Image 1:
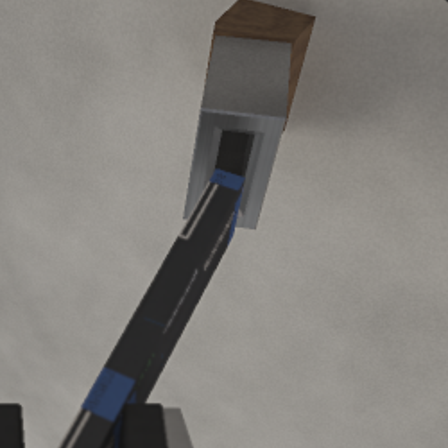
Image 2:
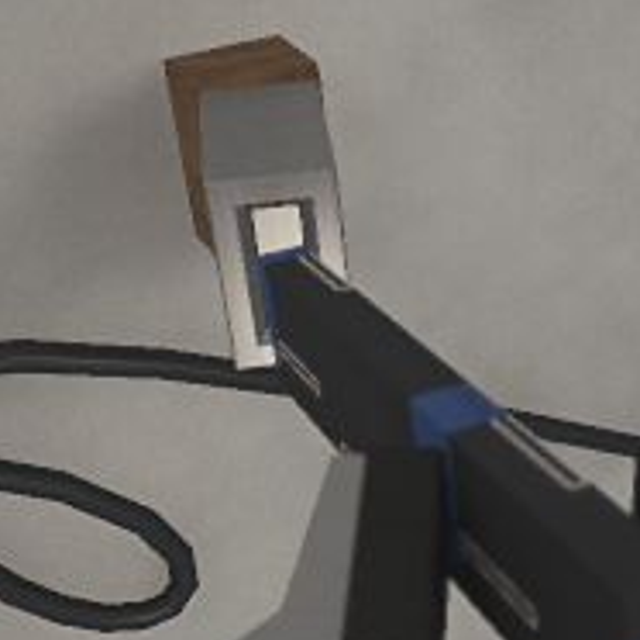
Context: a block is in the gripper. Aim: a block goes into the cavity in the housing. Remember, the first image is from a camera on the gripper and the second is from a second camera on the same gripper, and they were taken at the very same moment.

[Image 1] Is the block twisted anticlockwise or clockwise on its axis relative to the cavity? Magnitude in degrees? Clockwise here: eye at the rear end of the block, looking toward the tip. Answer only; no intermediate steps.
Anticlockwise, 1 degree
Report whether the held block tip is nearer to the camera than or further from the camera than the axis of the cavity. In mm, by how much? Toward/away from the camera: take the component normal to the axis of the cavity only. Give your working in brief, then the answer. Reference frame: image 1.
Image 1: tip at (225, 203), cavity at (229, 174)
Image 2: tip at (290, 315), cavity at (284, 274)
Let g be the gap along the axis, d the offset away from image 1's camera, and s the offset to the right in image 1
s ≈ 0.0 mm
In image 1 it looks 5.4 mm out along the axis: 0.58 g + 0.81 d = 5.4
In image 2 it looks 4.8 mm out along the axis: 0.49 g - 0.87 d + 0.05 s = 4.8
Solving: g = 9.5 mm, d = -0.2 mm
So: Nearer, 0.2 mm
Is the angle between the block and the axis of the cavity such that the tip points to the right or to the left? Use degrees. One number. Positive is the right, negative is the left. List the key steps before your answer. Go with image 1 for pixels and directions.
Tip at (225, 203)
50 mm back along its center line: (109, 415)
If it were straight, that would be at (195, 412)
The difference has a component of 87.4 px to the left
At about 6.37 px/mm, that's 87.4 / 6.37 = 13.7 mm
Its rear end leans asin(13.7 / 50) = 16° that way, so its tip points to the right
So: 16
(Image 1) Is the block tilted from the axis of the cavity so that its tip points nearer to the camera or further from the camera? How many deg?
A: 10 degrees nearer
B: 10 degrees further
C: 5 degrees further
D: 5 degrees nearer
A
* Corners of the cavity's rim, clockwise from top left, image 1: (221, 134), (254, 138), (237, 210), (207, 206)
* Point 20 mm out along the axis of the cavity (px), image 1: (220, 239)
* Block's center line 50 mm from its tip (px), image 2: (468, 490)
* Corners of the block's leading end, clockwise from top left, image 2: (254, 255), (301, 244), (323, 371), (278, 383)
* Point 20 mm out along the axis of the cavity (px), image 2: (296, 362)
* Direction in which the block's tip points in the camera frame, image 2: [-0.47, -0.36, 0.81]
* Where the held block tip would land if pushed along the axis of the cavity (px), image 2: (284, 275)
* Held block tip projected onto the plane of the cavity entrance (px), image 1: (229, 173)
